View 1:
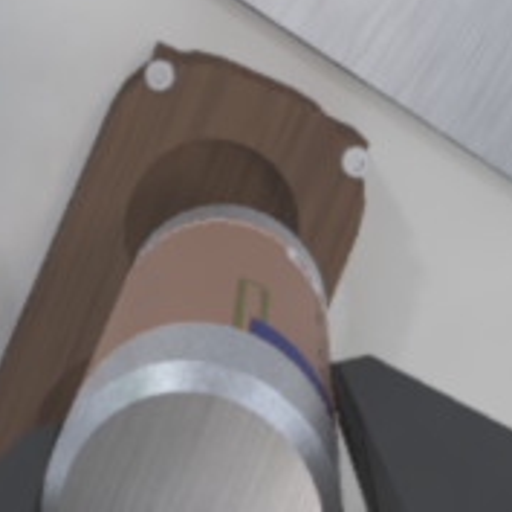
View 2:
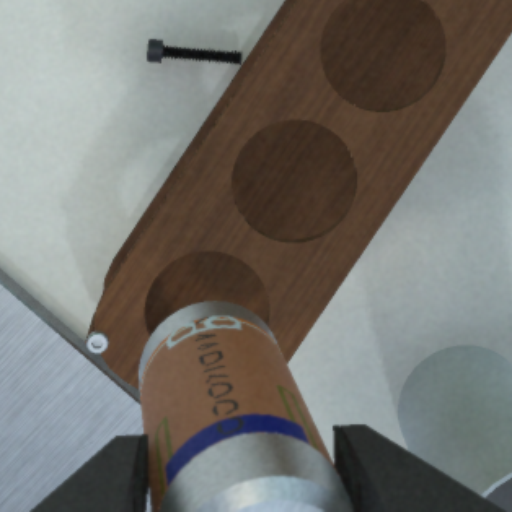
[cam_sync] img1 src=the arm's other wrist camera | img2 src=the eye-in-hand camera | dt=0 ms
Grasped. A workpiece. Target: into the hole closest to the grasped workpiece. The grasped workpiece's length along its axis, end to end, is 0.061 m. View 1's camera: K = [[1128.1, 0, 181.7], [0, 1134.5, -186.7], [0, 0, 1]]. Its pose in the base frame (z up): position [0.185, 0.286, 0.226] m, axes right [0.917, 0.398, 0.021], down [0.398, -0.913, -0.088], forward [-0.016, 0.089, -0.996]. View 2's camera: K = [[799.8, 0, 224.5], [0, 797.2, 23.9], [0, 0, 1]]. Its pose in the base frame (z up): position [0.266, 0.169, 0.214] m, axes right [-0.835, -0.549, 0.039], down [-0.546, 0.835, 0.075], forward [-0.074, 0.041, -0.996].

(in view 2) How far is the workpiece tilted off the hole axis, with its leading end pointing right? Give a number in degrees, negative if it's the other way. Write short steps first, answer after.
Leading end at (209, 365)
30 mm back along its center line: (232, 452)
If it were straight, that would be at (212, 452)
The difference has a component of 20.3 px right
At about 5.82 px/mm, that's 20.3 / 5.82 = 3.5 mm
Its tail end leans asin(3.5 / 30) = 7° that way, so its leading end points left
Answer: -7
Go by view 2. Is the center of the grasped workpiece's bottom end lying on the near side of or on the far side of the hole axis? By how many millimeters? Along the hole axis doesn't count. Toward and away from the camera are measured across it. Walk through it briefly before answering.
View 2: leading end at (209, 365), hole at (207, 311)
View 1: leading end at (225, 303), hole at (212, 228)
Let g be the gap along the axis, d the offset away from view 2's camera, and s the offset to the right in view 2
s ≈ -0.1 mm
In view 2 it looks 10.5 mm out along the axis: 0.41 g + 0.91 d = 10.5
In view 1 it looks 10.5 mm out along the axis: 0.26 g - 0.96 d + 0.04 s = 10.5
Solving: g = 31.2 mm, d = -2.5 mm
Answer: 2.5 mm to the near side
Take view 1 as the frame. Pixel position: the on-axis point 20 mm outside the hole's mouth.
(217, 263)
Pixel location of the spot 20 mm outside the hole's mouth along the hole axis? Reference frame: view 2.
(208, 350)
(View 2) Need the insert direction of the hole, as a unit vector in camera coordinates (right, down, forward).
[-0.04, -0.07, 1.00]
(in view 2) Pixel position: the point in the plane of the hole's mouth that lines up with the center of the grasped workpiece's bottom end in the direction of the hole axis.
(206, 302)
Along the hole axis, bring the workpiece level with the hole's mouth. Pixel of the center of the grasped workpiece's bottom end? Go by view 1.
(215, 242)
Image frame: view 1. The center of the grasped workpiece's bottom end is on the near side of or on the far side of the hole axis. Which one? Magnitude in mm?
2.4 mm to the far side
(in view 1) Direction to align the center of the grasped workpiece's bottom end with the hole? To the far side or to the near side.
Near side
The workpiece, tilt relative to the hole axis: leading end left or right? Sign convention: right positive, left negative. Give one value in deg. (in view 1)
7
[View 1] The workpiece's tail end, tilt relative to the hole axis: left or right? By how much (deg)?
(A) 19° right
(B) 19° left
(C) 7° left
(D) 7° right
C
